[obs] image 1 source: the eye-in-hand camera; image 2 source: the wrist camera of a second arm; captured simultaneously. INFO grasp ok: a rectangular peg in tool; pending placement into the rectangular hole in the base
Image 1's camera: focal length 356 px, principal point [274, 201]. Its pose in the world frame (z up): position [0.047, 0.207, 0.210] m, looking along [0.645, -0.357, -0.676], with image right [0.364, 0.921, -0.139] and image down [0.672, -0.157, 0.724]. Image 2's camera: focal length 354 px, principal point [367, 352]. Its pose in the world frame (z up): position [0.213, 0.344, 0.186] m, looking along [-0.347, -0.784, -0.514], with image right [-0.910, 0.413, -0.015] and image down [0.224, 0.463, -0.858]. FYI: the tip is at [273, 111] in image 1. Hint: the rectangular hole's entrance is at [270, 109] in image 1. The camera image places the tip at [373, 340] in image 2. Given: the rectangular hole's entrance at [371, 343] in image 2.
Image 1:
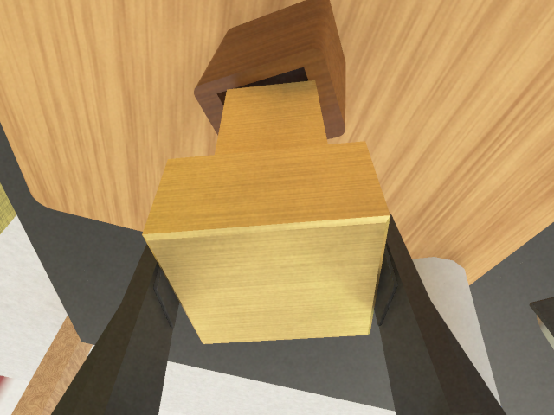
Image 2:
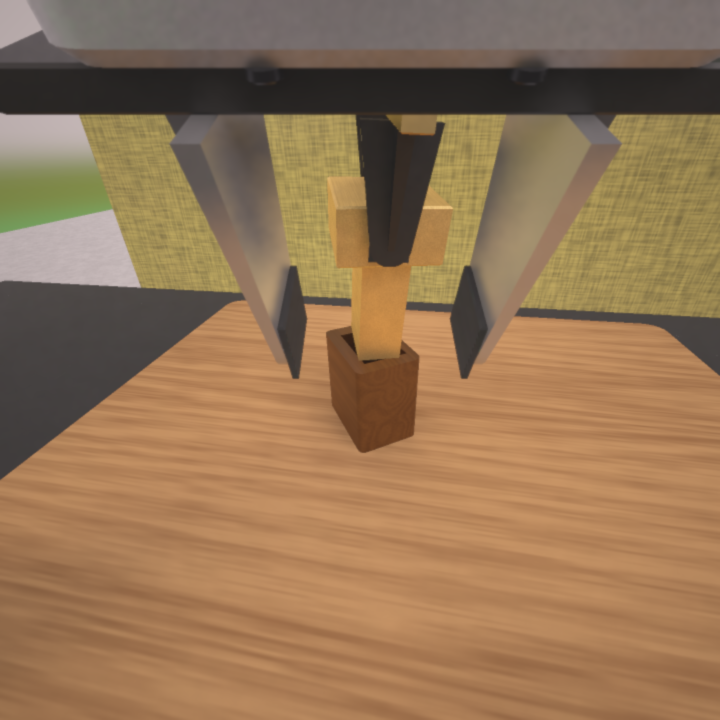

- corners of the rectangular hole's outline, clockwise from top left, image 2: [340, 335], [378, 327], [406, 353], [364, 364]
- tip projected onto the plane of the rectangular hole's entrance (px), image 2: [373, 345]
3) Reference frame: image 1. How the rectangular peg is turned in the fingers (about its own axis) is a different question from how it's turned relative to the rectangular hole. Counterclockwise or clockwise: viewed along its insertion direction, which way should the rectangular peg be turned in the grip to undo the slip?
It should be turned clockwise in the grip.
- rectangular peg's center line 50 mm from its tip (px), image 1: [274, 183]
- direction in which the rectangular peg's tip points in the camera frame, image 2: [-0.04, 0.77, 0.63]
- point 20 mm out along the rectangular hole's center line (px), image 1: [264, 134]
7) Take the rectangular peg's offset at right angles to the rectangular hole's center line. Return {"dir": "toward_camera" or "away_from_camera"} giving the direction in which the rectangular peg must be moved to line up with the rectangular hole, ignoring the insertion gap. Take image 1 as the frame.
{"dir": "away_from_camera"}
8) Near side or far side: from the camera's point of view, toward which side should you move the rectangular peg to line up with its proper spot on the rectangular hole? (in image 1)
Far side
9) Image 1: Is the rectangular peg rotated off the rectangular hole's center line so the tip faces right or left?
left
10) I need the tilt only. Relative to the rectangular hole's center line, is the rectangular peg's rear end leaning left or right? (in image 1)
right
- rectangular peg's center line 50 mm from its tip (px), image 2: [378, 272]
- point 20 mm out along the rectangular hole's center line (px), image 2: [371, 317]
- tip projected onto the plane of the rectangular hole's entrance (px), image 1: [274, 107]
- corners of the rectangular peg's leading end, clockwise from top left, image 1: [226, 89], [315, 80], [316, 132], [237, 139]
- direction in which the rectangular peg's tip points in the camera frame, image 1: [-0.01, -0.69, 0.72]
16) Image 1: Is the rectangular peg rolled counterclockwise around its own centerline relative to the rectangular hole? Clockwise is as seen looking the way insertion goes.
no
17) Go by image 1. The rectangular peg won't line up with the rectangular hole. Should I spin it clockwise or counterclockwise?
Spin it 15° counterclockwise.
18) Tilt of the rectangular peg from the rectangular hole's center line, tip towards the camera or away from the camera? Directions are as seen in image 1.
away
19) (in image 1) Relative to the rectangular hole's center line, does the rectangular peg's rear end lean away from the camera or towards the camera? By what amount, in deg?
towards, 5°
